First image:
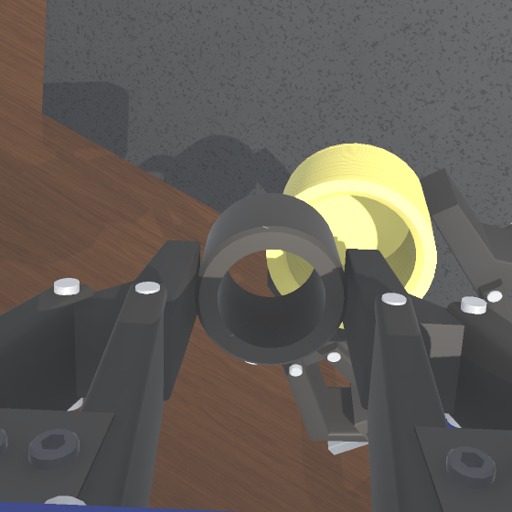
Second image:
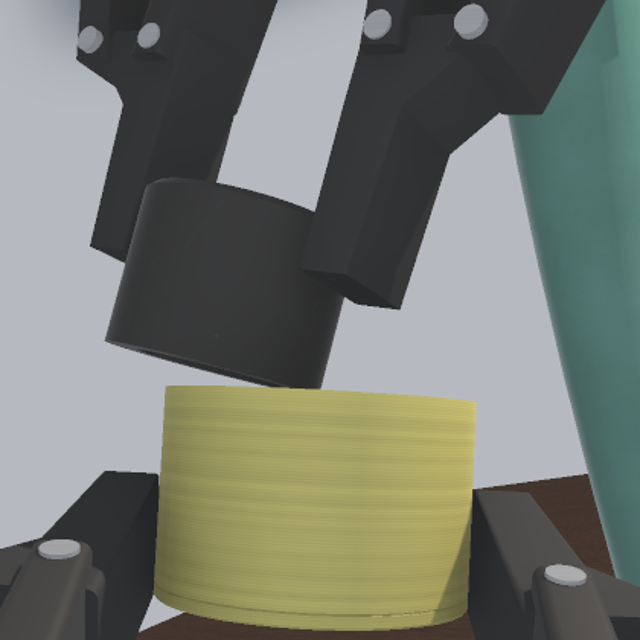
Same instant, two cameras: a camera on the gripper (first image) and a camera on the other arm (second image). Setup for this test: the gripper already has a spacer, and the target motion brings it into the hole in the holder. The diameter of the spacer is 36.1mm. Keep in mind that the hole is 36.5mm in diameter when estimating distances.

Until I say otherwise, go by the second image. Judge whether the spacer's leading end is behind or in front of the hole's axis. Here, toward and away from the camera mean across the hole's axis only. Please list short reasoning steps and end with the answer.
The second image: leading end at (212, 369), hole at (320, 395)
The first image: leading end at (270, 255), hole at (349, 258)
Let g be the gap along the axis, d the offset away from the second image's camera, and s the offset to the right in the second image
s ≈ -17.3 mm
In the second image it looks 3.4 mm out along the axis: 1.0 g - 0.03 d = 3.4
In the first image it looks 1.3 mm out along the axis: 0.49 g - 0.71 d - 0.5 s = 1.3
Solving: g = 3.8 mm, d = 13.0 mm
Answer: Behind
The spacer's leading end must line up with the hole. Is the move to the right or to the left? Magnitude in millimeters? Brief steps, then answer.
Leading end at (212, 369), hole at (320, 395)
Gap along the axis ≈ 3.7 mm
Pushed straight in, it lands at (211, 392)
Its miss has a component of 109.2 px to the left
Scale that way ≈ 6.31 px/mm
Offset = 109.2 / 6.31 = 17.3 mm
Answer: Right, 17.3 mm
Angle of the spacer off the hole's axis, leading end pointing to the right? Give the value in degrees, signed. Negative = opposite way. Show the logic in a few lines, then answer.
Leading end at (212, 369)
20 mm back along its center line: (243, 252)
If it were straight, that would be at (219, 249)
The difference has a component of 24.1 px to the right
At about 6.05 px/mm, that's 24.1 / 6.05 = 4.0 mm
Its tail end leans asin(4.0 / 20) = 12° that way, so its leading end points to the left
Answer: -12
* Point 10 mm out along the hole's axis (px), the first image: (348, 276)
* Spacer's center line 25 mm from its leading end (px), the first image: (271, 296)
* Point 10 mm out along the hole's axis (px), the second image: (324, 330)
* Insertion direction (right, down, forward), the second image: [-0.05, 1.00, -0.05]
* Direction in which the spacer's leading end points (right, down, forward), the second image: [-0.25, 0.97, -0.05]
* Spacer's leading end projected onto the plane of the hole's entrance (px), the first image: (272, 248)
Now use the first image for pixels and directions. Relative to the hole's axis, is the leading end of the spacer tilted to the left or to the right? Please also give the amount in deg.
Left, 9°
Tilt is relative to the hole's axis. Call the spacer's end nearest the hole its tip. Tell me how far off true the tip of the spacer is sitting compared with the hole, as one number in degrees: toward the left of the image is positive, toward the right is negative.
9°
